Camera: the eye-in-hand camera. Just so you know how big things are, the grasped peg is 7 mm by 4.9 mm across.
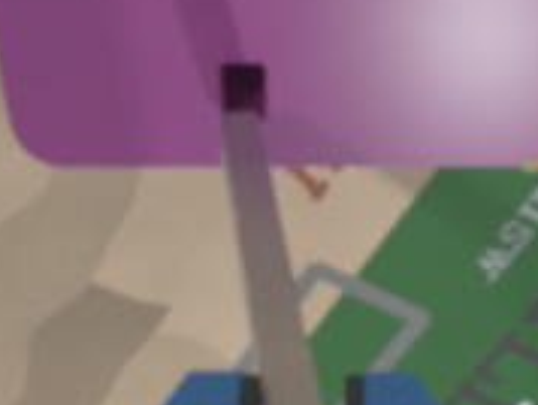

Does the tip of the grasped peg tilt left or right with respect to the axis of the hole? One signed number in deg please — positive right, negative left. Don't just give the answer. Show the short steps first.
Tip at (238, 135)
30 mm back along its center line: (265, 275)
If it were straight, that would be at (229, 277)
The difference has a component of 35.8 px right
At about 9.29 px/mm, that's 35.8 / 9.29 = 3.9 mm
Its rear end leans asin(3.9 / 30) = 7° that way, so its tip points left
Answer: -7
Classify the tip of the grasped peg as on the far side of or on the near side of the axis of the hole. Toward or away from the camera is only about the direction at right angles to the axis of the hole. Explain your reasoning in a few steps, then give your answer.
Tip at (238, 135), hole at (243, 92)
Gap along the axis ≈ 7.7 mm
Pushed straight in, it lands at (240, 105)
Its miss has a component of 13.0 px to the far side
Scale that way ≈ 6.85 px/mm
Offset = 13.0 / 6.85 = 1.9 mm
Answer: far side
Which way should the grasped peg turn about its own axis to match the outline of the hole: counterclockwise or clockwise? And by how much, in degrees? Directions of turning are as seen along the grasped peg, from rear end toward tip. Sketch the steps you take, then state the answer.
Across its tip, its midline runs from (222, 136) to (255, 134)
Matched to the hole, that would run from (222, 136) to (255, 134)
So it's rolled about 0°
Answer: 0°
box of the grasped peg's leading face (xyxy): [220, 111, 256, 158]
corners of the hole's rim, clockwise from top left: (219, 64), (264, 64), (266, 120), (222, 120)
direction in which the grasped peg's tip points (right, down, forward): [-0.16, -0.66, 0.74]
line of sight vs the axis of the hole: 28°
